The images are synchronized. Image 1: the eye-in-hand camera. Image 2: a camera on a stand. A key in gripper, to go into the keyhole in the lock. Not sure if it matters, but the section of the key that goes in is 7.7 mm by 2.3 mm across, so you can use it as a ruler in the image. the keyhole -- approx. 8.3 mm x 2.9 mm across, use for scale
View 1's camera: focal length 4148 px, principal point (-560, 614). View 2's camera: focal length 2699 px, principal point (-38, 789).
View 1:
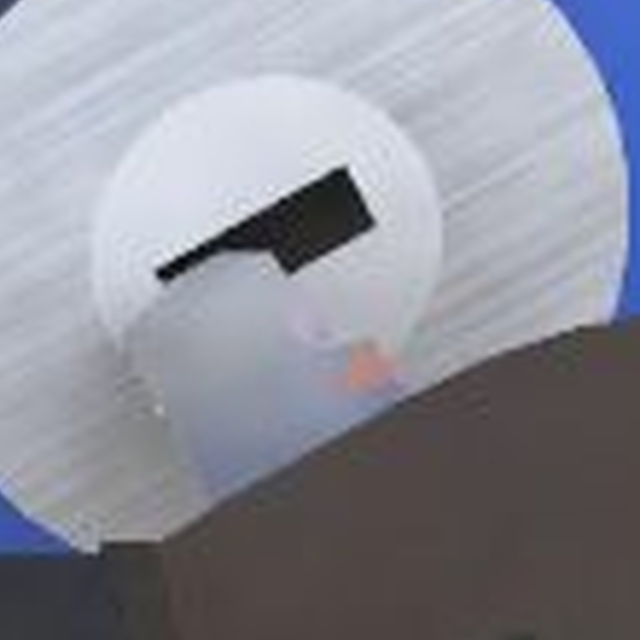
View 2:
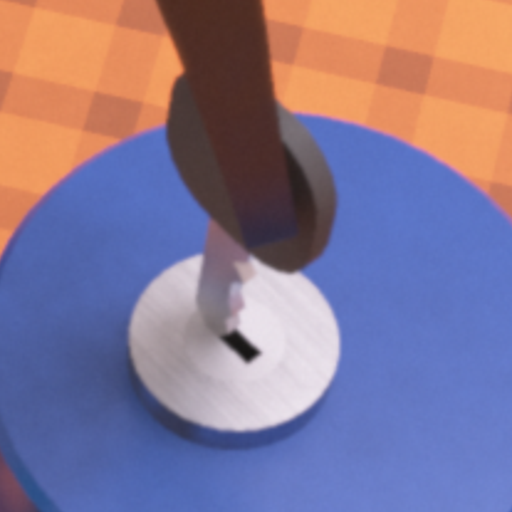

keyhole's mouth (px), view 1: (265, 247)
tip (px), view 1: (206, 292)
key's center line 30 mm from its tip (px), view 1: (386, 554)
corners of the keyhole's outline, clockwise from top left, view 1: (152, 269), (344, 162), (378, 225), (187, 331)
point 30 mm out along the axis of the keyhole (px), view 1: (438, 509)
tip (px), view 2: (218, 326)
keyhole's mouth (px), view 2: (234, 339)
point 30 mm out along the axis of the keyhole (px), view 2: (258, 206)
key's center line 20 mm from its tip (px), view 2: (234, 242)
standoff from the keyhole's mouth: 0.2 mm
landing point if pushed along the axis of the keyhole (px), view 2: (218, 327)
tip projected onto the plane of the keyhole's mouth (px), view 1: (205, 291)
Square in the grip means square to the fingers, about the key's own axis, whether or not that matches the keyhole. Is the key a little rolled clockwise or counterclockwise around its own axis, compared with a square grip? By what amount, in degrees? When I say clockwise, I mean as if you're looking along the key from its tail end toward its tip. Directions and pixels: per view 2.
counterclockwise, 31°
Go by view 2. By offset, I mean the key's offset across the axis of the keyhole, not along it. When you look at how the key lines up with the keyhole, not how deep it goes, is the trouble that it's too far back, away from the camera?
Yes
